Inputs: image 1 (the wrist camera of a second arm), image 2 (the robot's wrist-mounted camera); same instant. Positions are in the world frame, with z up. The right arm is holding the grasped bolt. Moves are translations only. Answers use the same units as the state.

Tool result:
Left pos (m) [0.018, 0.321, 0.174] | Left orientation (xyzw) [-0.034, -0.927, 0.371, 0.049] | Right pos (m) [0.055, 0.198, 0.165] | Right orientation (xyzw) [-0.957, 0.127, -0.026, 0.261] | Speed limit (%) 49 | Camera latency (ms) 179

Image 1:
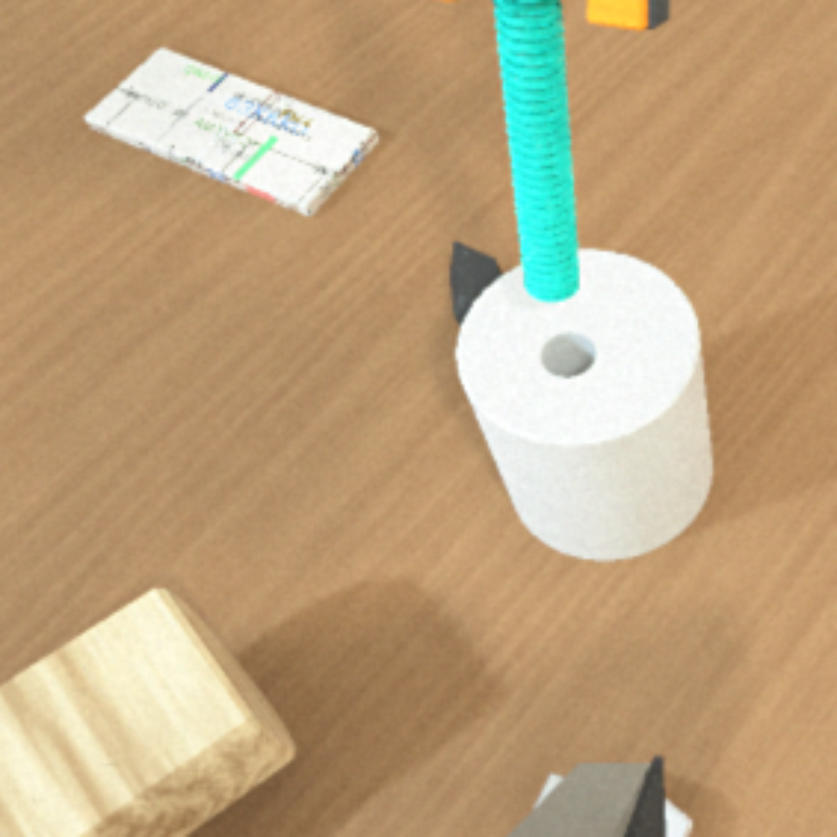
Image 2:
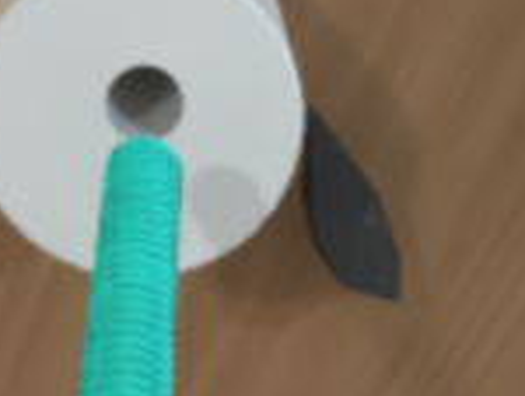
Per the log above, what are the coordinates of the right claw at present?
[0.055, 0.198, 0.165]
